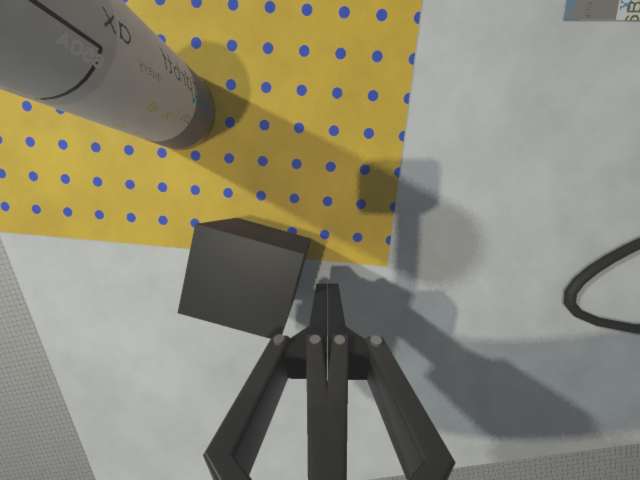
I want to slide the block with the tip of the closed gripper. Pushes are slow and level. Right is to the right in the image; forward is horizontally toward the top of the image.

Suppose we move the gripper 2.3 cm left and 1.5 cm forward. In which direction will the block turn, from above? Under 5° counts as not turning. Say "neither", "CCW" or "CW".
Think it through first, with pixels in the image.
The push goes from (327, 295) to (288, 271).
In the image, it goes mostly left.
The center of mass is at (255, 269). Projected to the push's height, it's at (250, 273).
The push's line passes above the center of mass.
Pushing left, above the center of mass, turns it counterclockwise.
Answer: CCW

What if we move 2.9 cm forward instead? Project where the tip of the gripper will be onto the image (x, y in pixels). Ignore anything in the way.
(327, 247)

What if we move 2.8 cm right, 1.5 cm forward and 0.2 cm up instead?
(376, 272)

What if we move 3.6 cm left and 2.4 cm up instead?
(256, 312)

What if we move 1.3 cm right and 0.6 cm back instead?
(348, 305)

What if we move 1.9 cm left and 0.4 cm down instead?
(296, 292)

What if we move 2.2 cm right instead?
(364, 296)
